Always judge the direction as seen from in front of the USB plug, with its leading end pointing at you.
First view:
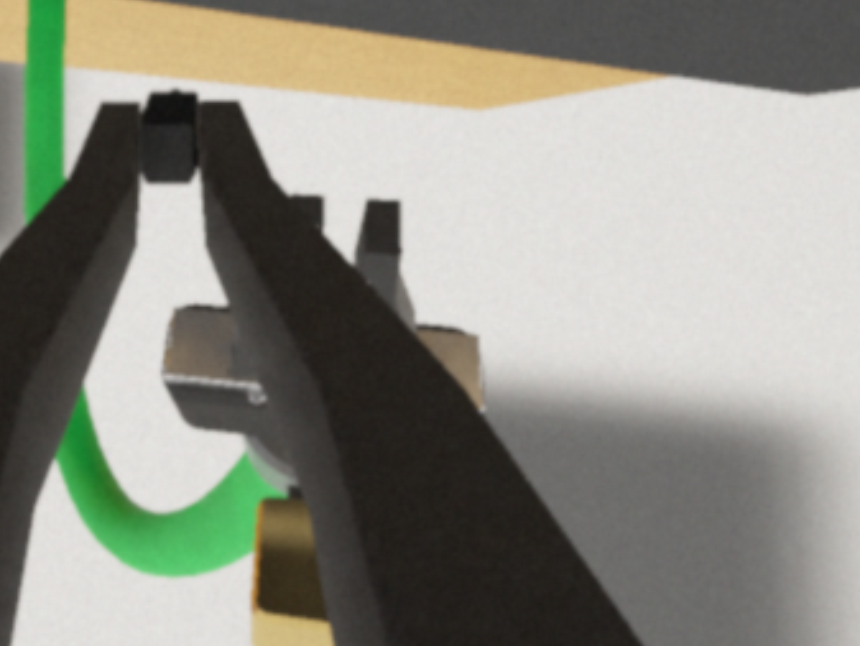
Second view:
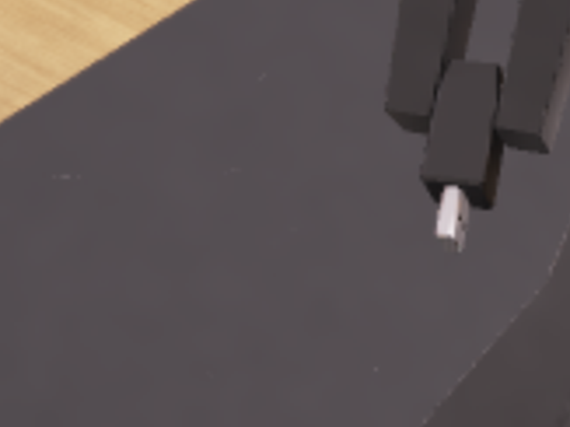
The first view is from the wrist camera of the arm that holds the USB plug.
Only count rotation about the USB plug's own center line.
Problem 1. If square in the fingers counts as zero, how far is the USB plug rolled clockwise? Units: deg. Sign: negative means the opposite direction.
1
